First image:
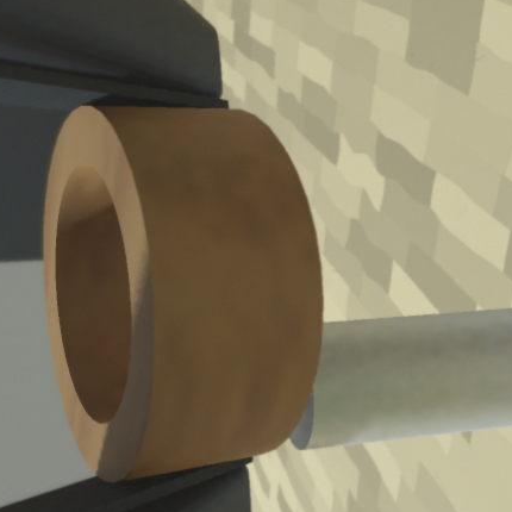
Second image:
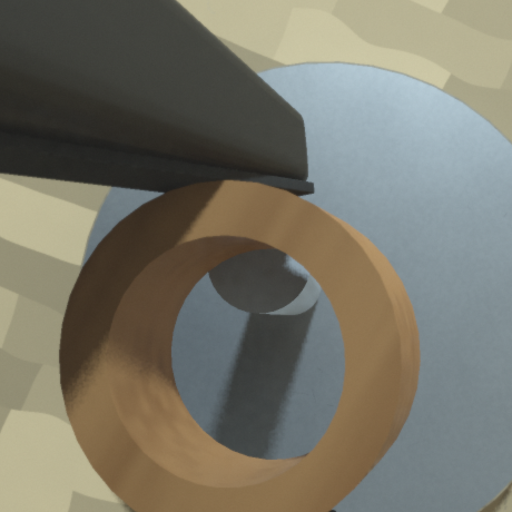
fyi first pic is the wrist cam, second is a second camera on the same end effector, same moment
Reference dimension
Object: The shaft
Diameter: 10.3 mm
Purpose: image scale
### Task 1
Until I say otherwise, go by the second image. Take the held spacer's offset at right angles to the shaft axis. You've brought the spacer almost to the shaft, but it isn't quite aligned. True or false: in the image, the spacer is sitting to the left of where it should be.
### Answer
False
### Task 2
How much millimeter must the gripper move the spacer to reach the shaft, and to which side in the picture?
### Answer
1.4 mm to the left
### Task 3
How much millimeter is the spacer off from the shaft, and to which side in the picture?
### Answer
1.4 mm to the right
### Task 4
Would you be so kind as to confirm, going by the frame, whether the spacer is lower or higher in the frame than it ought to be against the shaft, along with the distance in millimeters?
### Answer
Lower, 8.9 mm
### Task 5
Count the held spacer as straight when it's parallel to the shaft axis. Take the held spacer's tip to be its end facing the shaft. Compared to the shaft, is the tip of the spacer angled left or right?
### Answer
Right.
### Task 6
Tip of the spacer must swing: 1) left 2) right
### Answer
1
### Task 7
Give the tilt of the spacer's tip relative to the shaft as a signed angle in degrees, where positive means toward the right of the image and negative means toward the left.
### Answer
+13°
